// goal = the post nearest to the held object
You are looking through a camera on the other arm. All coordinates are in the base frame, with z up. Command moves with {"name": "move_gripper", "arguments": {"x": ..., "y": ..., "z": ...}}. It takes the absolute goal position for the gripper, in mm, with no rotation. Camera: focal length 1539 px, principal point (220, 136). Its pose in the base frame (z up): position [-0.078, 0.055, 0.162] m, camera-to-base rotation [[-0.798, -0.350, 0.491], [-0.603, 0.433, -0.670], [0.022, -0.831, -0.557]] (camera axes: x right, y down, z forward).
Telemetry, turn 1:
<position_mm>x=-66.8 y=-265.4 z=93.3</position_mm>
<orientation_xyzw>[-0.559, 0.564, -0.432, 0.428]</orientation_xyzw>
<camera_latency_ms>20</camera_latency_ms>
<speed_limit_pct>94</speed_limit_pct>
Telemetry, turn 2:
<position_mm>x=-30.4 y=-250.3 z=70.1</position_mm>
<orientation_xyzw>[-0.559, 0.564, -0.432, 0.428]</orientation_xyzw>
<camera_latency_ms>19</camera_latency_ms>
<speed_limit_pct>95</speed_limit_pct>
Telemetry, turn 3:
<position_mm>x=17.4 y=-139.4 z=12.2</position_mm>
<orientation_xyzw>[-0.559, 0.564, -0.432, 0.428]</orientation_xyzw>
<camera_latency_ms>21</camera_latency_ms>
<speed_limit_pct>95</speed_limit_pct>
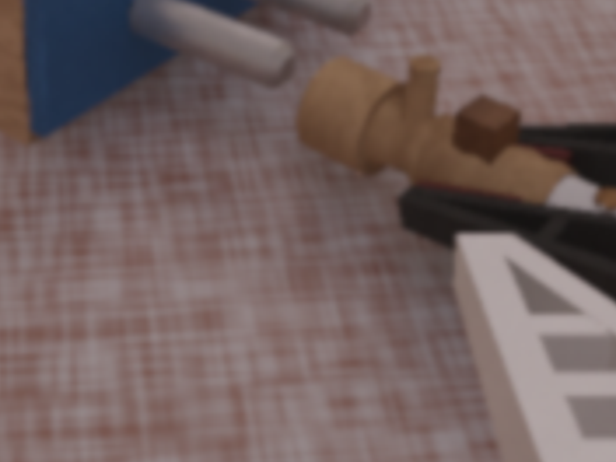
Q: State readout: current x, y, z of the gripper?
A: x=17.4 y=-139.4 z=12.2
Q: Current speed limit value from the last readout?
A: 95%
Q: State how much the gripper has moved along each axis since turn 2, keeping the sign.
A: x=47.8 y=110.9 z=-57.9
